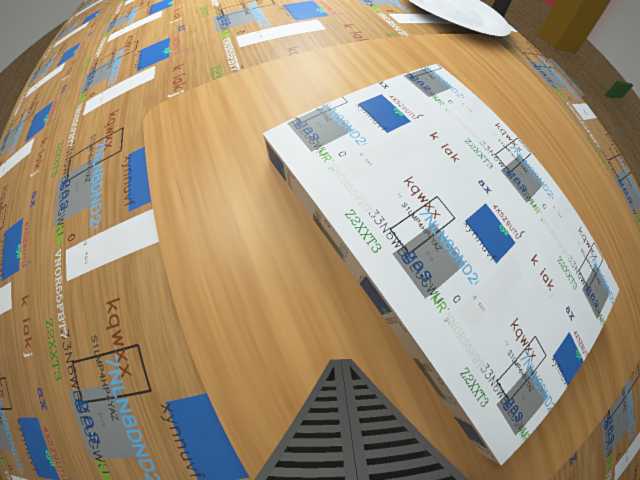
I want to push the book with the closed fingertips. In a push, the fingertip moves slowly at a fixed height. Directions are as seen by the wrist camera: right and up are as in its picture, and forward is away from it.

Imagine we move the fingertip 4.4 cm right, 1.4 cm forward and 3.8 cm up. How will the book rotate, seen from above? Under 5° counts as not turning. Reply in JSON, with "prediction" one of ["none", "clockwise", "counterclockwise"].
{"prediction": "none"}

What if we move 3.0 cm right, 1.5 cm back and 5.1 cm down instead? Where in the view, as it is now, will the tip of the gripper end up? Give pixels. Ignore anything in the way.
(402, 473)

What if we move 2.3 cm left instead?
(285, 373)
